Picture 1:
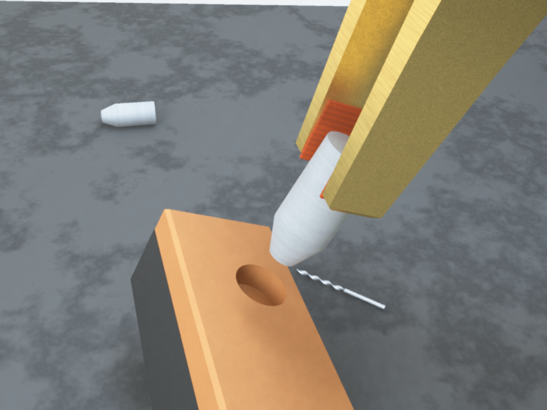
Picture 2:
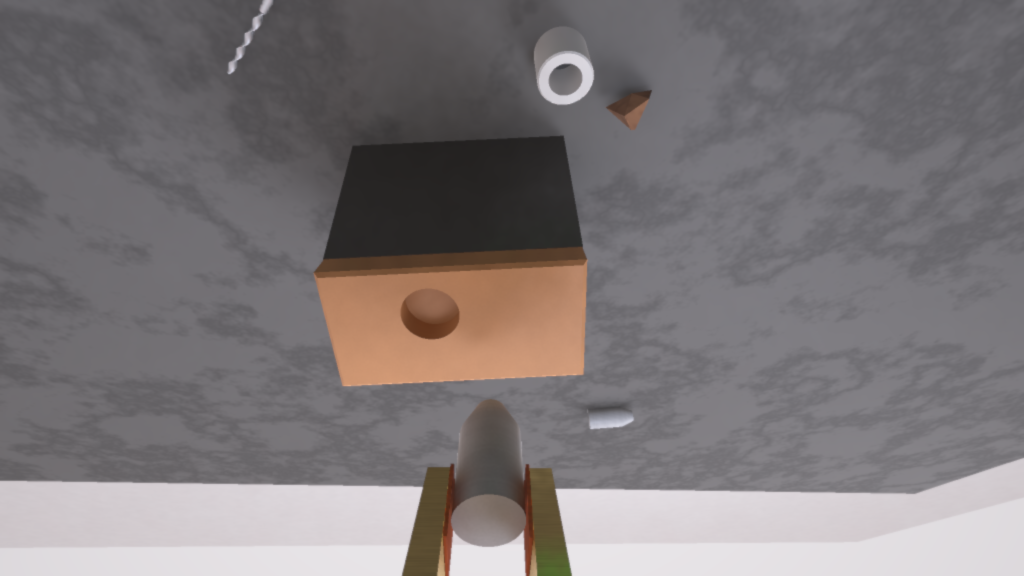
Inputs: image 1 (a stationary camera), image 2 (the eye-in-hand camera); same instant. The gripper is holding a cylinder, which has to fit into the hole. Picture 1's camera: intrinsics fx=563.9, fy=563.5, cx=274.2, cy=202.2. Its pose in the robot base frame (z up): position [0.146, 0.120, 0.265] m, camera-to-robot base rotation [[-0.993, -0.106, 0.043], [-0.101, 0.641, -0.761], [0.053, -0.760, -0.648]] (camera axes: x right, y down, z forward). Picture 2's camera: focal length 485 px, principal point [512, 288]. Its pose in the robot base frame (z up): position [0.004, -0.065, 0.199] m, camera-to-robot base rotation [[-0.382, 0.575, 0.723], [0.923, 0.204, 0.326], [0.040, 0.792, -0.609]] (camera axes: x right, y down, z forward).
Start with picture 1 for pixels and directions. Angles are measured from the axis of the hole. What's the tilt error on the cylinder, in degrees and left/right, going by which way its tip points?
2.0° left
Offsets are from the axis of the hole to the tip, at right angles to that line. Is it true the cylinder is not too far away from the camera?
Yes
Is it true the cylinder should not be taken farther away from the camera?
No
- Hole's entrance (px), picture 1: [261, 284]
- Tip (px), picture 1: [282, 255]
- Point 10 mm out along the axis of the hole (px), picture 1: [272, 267]
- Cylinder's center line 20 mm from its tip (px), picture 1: [314, 210]
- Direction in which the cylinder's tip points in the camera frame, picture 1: [-0.48, 0.75, 0.45]
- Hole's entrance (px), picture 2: [430, 314]
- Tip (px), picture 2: [490, 411]
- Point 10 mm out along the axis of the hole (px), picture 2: [426, 328]
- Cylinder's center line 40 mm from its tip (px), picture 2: [488, 510]
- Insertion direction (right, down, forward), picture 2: [-0.02, -0.46, 0.89]
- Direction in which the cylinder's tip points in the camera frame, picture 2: [-0.03, -0.42, 0.91]
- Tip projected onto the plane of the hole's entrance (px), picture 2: [491, 350]
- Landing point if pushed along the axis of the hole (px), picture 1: [237, 326]
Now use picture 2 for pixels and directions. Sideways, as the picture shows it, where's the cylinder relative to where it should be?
Too far right
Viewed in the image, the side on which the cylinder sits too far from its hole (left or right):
Right
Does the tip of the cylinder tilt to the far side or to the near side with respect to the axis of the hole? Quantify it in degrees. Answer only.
Far side, 2.4°
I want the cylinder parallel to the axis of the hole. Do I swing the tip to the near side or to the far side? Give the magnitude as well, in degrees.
Near side, 2.4°
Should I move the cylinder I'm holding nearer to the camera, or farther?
I should move it nearer.
